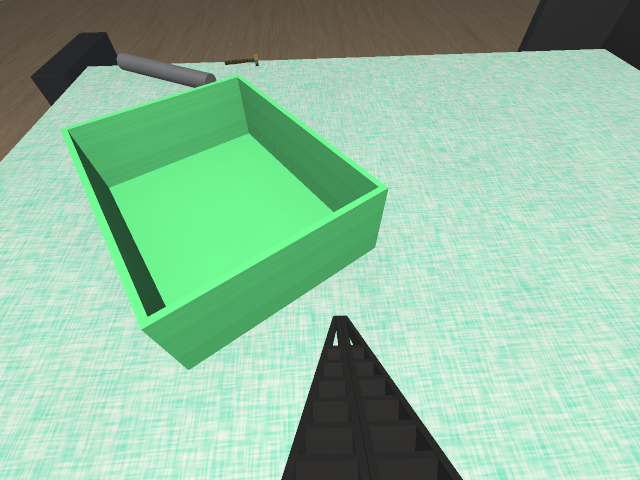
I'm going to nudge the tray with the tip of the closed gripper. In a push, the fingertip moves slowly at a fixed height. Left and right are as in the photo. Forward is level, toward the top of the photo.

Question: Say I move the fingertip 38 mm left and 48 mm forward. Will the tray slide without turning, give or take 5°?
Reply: Yes.

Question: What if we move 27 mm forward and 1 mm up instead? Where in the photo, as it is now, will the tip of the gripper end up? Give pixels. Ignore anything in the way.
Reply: (338, 269)

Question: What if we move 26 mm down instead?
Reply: (337, 341)

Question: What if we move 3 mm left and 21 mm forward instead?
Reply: (331, 281)

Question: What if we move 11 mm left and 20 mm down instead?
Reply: (317, 337)

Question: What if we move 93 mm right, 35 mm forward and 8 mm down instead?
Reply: (505, 265)

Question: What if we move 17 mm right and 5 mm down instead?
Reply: (376, 324)

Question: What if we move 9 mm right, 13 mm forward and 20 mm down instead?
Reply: (354, 312)
